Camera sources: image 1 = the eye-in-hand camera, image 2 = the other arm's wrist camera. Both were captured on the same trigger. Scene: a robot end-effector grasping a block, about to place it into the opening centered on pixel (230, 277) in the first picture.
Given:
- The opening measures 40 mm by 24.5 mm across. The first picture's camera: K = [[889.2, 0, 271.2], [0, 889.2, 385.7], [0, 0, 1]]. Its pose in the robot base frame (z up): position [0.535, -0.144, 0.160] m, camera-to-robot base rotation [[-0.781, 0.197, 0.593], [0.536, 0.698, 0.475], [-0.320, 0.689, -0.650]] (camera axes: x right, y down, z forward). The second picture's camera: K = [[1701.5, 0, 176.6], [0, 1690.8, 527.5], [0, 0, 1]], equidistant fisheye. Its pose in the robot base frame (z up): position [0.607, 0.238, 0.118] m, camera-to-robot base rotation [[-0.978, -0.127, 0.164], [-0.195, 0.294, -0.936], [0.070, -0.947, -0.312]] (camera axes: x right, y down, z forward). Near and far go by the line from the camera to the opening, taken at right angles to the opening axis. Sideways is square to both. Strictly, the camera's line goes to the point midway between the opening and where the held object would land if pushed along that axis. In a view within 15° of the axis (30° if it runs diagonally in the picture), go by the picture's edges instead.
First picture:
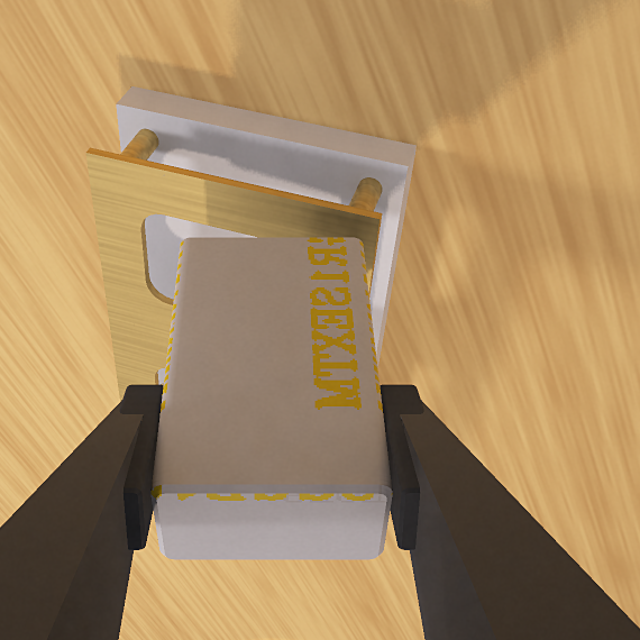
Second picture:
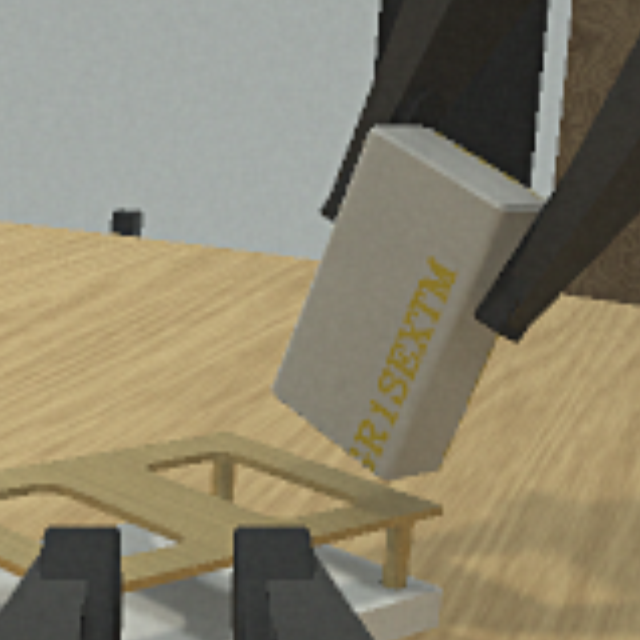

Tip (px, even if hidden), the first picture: (271, 273)
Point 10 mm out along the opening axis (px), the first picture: (213, 307)
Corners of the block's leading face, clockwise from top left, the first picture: (184, 238), (358, 238), (352, 305), (190, 305)
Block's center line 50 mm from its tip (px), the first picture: (271, 484)
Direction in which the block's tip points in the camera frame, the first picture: [0.00, -0.72, 0.70]
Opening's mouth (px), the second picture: (250, 483)
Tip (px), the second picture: (353, 432)
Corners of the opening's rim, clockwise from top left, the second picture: (135, 465), (225, 449), (369, 500), (280, 521)
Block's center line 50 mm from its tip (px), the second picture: (448, 202)
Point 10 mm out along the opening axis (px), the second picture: (255, 433)
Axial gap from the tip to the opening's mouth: 12 mm
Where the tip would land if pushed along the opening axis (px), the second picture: (347, 489)
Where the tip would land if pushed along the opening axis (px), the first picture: (290, 237)
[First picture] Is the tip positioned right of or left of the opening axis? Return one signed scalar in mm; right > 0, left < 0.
7
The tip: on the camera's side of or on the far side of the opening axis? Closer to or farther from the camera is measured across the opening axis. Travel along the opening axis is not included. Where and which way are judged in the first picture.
Camera's side
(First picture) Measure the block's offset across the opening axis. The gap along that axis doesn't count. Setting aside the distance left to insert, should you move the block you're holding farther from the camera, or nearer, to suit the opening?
Farther
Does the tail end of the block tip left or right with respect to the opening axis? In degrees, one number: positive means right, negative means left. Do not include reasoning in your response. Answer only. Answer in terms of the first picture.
16.8
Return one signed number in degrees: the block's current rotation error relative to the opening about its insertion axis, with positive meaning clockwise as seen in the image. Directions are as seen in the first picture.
-2.1
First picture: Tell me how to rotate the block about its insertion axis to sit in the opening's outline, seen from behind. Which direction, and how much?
Clockwise, 2.1 degrees
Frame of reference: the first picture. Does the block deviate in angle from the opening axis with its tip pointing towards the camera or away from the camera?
Away
